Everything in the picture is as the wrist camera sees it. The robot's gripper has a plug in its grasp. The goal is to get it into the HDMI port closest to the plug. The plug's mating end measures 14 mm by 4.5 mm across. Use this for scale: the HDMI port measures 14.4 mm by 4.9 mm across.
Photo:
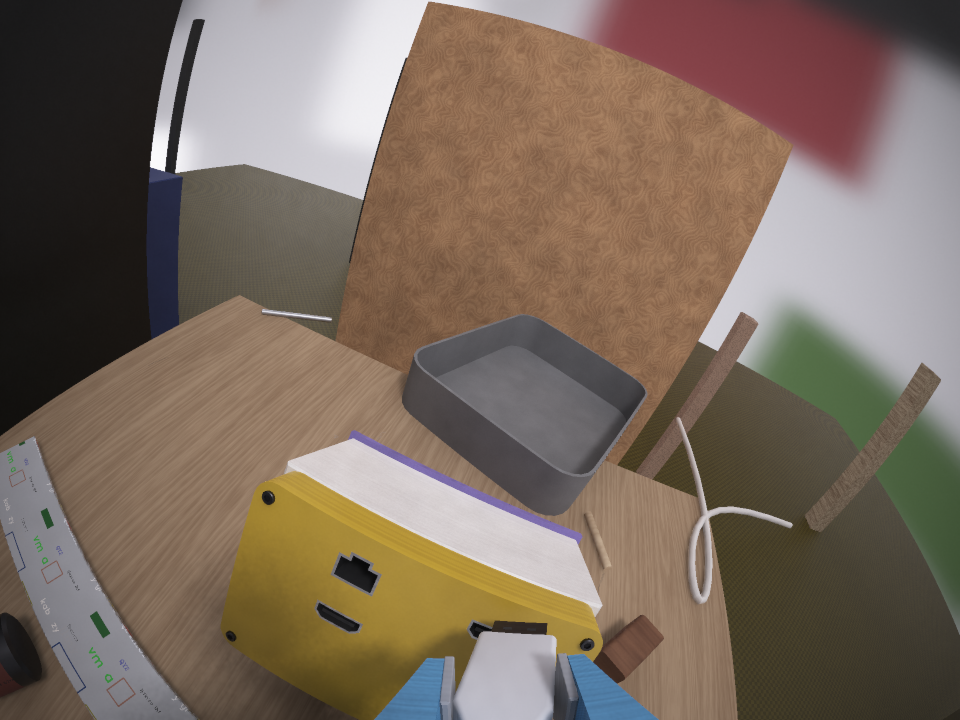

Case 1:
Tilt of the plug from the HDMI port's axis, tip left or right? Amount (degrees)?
Right, 6°

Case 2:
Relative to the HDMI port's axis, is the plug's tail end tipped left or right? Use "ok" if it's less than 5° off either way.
Left

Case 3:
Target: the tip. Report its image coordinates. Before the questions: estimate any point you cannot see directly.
(520,628)

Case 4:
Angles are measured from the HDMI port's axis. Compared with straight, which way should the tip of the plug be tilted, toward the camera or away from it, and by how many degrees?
Toward the camera, 5°

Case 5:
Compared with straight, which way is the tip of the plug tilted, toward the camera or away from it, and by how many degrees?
Away from the camera, 5°

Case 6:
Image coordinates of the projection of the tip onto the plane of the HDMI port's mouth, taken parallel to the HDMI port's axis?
(520,614)

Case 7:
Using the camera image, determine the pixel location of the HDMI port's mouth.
(492,636)

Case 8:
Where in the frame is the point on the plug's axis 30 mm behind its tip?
(506,693)

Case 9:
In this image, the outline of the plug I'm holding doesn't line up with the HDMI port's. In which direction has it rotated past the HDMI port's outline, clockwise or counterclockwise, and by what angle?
Counterclockwise, 24°.

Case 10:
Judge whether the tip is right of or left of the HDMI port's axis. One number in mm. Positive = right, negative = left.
7.7

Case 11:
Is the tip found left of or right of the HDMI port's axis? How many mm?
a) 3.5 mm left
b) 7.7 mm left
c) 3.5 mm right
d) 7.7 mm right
d

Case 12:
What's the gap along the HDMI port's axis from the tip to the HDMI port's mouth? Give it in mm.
7.5 mm

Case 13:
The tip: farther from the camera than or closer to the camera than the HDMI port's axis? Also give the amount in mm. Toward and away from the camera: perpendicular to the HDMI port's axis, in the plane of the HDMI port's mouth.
Closer, 8.2 mm

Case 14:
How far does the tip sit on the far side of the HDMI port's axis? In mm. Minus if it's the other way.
-8.2
